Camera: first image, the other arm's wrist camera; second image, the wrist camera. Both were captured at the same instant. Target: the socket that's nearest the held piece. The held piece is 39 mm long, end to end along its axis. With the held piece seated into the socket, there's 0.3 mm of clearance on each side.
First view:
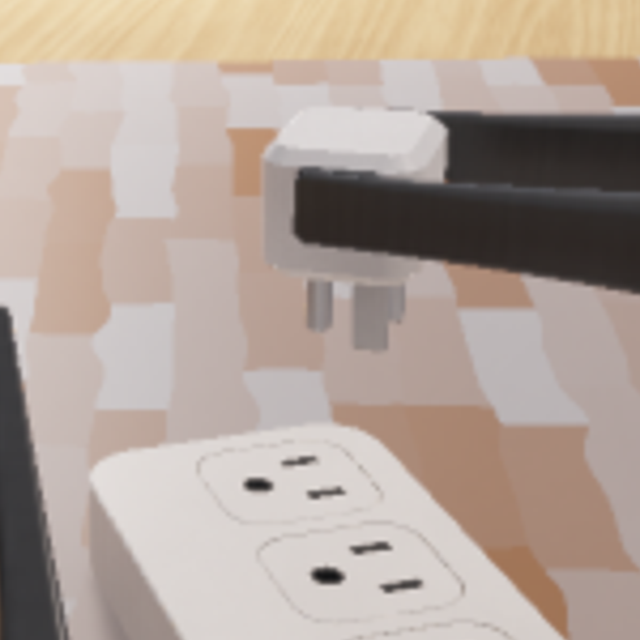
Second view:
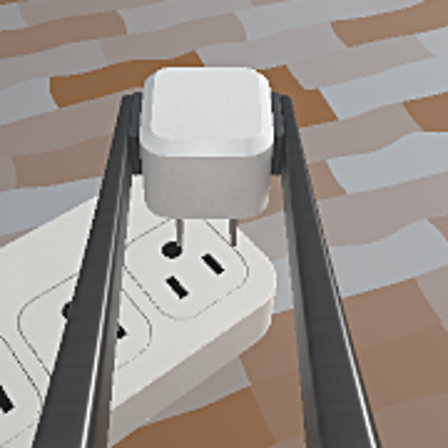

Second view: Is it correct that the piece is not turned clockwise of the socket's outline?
No
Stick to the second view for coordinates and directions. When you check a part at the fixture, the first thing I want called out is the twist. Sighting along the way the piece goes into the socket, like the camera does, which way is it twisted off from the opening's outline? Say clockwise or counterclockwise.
clockwise
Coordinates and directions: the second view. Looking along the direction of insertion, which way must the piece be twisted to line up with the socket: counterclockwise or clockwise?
counterclockwise
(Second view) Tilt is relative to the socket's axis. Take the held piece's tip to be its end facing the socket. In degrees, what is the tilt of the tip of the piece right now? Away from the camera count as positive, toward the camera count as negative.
-2°
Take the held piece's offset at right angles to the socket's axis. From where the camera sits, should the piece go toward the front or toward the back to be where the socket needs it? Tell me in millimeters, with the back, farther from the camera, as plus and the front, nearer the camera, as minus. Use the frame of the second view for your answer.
+9 mm
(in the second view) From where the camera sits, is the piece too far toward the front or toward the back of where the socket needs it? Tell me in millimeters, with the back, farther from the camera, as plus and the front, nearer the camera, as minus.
-9 mm
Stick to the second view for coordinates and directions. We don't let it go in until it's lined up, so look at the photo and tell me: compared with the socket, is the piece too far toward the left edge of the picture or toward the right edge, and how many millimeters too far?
Toward the right edge, 6 mm
